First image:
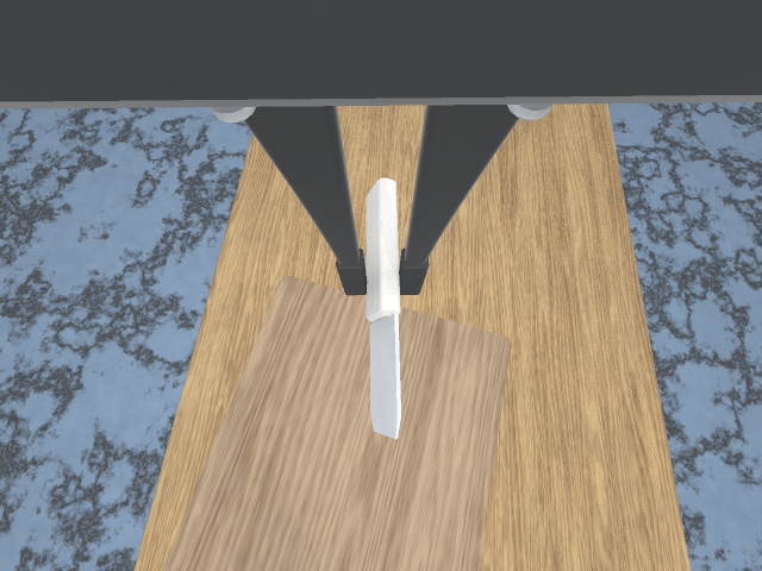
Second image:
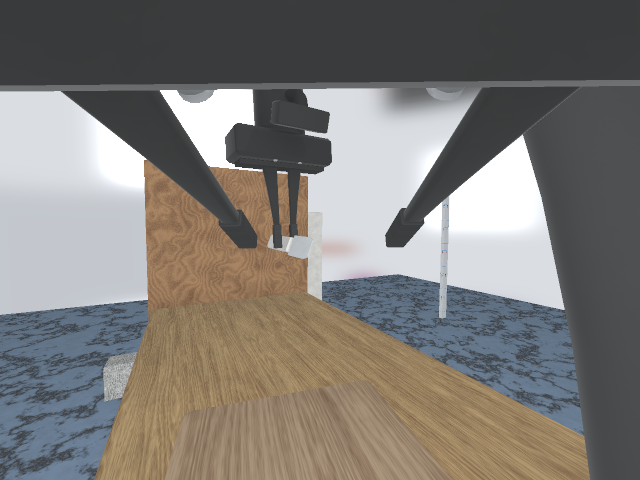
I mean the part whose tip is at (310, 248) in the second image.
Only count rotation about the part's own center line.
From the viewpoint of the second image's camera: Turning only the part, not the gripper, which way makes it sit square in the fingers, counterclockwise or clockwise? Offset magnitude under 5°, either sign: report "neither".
Counterclockwise
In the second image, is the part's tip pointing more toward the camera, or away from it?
Toward
